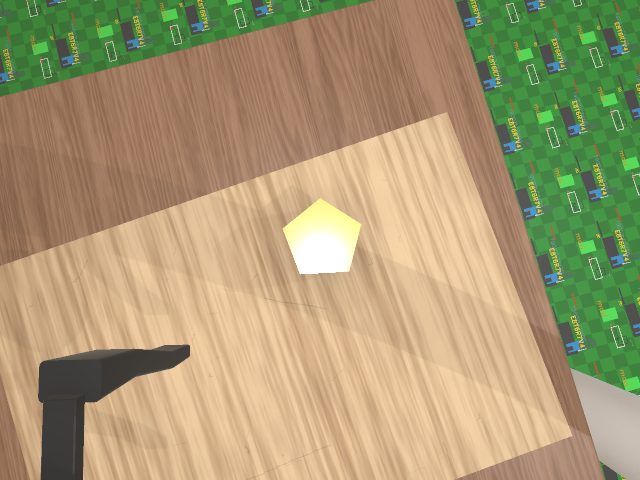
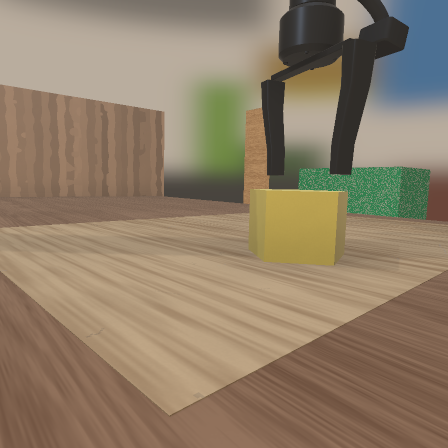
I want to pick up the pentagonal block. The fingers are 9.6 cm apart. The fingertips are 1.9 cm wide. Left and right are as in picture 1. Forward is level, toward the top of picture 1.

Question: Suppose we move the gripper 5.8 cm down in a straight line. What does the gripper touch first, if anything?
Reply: The table
